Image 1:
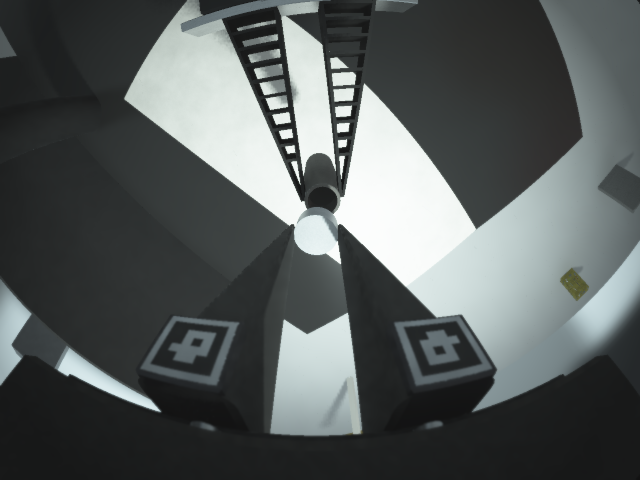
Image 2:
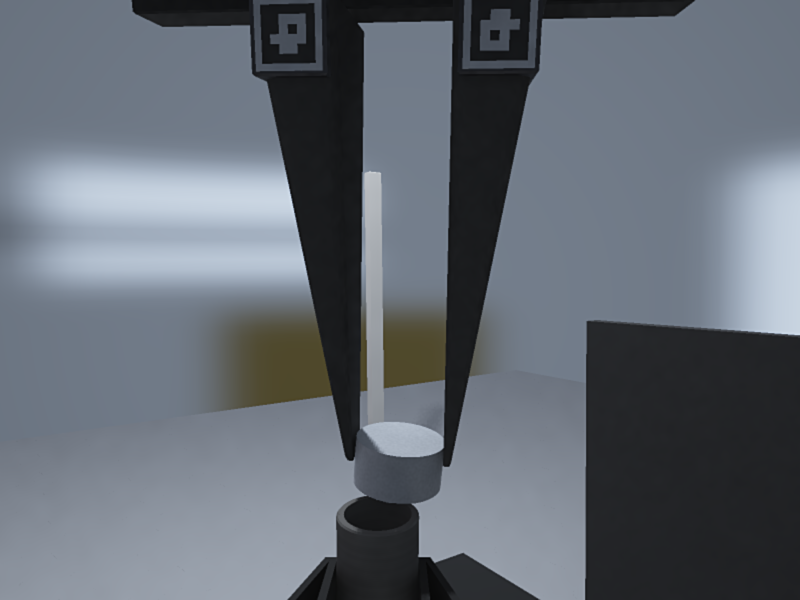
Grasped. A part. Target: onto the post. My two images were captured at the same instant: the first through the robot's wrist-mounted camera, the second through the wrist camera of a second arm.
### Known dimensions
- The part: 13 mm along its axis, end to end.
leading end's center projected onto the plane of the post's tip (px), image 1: (317, 225)
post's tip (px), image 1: (322, 201)
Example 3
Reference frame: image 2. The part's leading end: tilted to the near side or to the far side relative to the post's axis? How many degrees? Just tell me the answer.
1° to the far side
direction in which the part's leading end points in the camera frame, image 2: [-0.09, 0.98, 0.15]
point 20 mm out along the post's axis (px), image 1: (323, 213)
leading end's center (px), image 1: (317, 226)
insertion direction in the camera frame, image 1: [-0.01, -0.47, 0.88]
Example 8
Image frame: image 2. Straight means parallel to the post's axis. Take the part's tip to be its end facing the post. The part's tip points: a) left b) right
a
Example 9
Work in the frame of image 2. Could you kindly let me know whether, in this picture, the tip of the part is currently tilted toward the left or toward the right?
The tip is tilted toward the left.
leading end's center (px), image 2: (396, 482)
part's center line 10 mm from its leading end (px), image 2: (399, 449)
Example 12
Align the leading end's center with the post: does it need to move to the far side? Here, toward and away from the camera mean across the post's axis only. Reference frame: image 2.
no
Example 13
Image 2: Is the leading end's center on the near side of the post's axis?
no
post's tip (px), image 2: (377, 513)
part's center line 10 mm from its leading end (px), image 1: (316, 233)
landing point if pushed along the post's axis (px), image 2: (396, 487)
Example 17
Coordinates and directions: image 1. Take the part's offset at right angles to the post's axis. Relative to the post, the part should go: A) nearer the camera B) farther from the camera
A
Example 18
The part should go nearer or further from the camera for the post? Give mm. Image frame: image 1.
Nearer, 15.6 mm.
